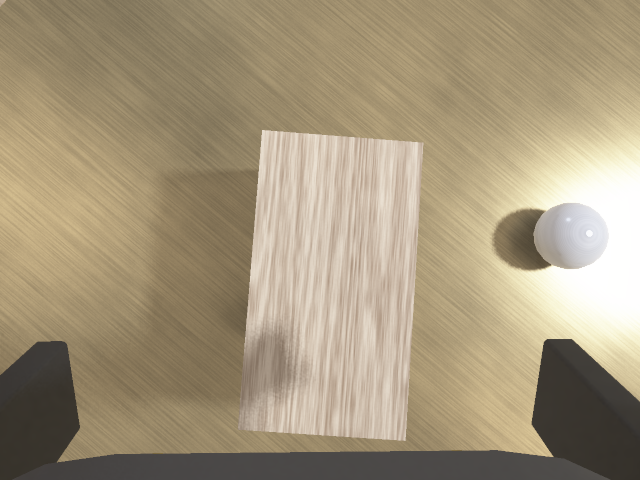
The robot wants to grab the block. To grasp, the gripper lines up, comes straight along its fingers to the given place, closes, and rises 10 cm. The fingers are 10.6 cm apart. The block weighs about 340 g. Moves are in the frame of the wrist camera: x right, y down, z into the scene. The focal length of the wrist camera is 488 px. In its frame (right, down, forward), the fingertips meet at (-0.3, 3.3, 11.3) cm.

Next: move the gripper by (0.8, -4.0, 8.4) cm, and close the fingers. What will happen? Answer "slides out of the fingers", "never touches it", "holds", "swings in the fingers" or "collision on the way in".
holds
